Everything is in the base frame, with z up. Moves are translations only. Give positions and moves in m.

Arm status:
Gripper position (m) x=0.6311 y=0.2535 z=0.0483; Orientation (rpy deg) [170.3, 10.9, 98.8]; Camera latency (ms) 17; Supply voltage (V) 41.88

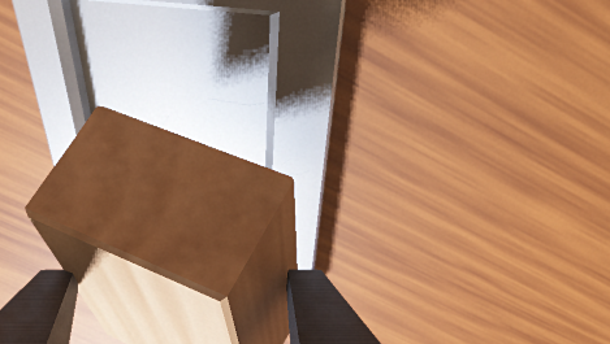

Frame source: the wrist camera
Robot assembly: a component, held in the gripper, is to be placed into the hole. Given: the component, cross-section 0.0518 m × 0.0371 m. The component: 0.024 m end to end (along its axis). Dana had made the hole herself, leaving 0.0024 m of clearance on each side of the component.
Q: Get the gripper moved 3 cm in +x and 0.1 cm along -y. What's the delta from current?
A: x=0.0300 y=-0.0010 z=0.0000

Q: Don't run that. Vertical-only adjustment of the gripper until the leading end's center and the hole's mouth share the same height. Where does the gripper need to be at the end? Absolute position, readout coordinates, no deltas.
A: x=0.6311 y=0.2535 z=0.0215
